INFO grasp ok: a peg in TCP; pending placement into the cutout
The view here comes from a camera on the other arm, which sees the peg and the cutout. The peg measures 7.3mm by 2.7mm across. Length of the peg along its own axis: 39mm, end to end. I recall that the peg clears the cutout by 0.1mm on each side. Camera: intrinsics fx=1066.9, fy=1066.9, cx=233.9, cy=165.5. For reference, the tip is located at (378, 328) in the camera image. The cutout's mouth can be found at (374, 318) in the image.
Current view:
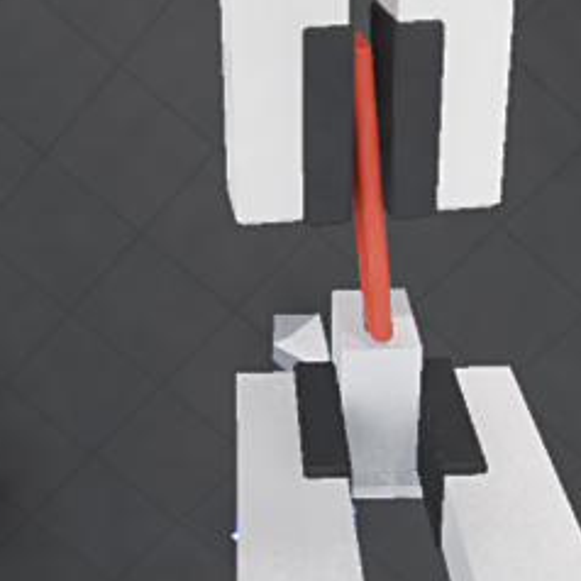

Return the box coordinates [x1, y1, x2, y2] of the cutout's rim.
[362, 303, 388, 333]

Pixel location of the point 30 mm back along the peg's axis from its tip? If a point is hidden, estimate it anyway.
(360, 113)

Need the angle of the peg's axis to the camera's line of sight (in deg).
58°

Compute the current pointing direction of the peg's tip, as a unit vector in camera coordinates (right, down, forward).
[0.12, 0.91, 0.39]

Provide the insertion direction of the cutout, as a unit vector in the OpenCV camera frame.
[0.03, 0.91, 0.41]

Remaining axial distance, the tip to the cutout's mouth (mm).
1.3 mm

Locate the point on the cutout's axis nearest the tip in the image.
(375, 310)

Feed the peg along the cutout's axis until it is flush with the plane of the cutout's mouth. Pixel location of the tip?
(378, 336)

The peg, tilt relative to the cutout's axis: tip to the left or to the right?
right

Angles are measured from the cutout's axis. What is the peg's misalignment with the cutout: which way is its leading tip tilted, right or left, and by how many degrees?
Right, 6 degrees

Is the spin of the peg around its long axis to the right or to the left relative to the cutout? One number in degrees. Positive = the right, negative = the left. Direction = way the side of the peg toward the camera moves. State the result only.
+6

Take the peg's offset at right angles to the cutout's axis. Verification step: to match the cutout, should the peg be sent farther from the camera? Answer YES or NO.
YES

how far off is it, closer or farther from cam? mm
closer, 4.4 mm

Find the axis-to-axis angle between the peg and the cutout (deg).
6°
